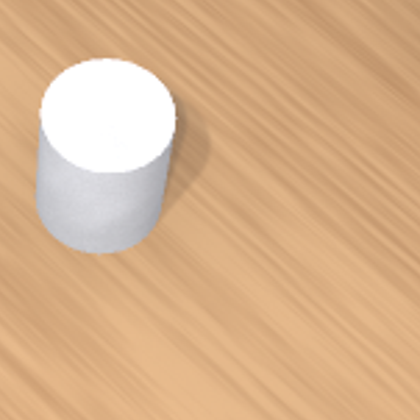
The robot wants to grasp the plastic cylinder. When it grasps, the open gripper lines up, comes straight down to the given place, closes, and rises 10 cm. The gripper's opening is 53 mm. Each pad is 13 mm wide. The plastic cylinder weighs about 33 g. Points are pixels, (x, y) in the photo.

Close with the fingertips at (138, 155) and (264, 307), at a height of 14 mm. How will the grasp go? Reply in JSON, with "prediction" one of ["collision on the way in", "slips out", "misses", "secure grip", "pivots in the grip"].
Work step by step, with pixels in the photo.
Way in: a finger hits the plastic cylinder at (165, 87).
Answer: {"prediction": "collision on the way in"}
